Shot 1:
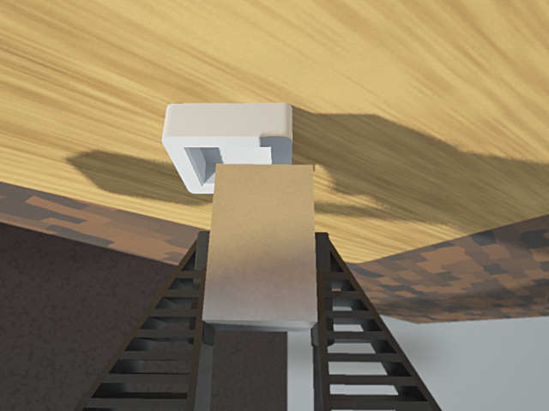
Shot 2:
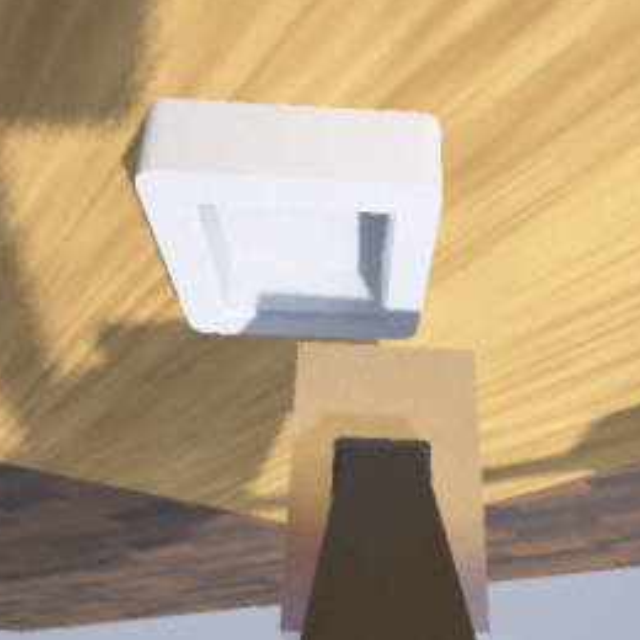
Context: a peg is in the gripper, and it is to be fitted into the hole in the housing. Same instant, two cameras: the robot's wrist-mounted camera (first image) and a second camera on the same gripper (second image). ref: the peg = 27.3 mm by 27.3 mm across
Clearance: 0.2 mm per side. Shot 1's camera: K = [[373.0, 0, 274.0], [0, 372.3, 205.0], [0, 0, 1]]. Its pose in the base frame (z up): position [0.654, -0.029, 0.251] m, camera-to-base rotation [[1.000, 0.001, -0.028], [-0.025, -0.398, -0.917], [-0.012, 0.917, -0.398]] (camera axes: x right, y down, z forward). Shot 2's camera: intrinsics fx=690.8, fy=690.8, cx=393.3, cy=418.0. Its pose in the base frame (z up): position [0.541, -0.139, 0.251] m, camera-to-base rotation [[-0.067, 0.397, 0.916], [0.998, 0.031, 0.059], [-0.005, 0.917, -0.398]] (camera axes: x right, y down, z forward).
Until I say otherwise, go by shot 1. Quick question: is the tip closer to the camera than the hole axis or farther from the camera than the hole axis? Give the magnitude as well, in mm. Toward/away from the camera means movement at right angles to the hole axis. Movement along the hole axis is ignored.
closer, 15 mm
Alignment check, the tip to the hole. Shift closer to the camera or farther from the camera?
farther
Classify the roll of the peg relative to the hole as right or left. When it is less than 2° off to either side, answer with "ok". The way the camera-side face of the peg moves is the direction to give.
ok
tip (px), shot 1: [265, 185]
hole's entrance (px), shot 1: [233, 169]
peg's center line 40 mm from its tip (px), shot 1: [261, 317]
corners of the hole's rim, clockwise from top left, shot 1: [187, 148], [270, 148], [272, 185], [203, 186]
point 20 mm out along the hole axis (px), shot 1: [230, 219]
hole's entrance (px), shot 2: [298, 270]
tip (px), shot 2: [381, 385]
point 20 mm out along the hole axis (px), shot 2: [290, 380]
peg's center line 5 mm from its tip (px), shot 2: [380, 411]
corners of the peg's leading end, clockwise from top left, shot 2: [298, 341], [475, 349], [446, 419], [303, 414]
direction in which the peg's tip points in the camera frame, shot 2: [0.00, -0.92, 0.40]
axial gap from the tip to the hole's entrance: 14 mm
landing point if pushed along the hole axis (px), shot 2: [382, 315]
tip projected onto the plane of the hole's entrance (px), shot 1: [266, 148]
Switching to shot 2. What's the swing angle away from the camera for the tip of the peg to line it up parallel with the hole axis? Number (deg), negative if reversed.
0
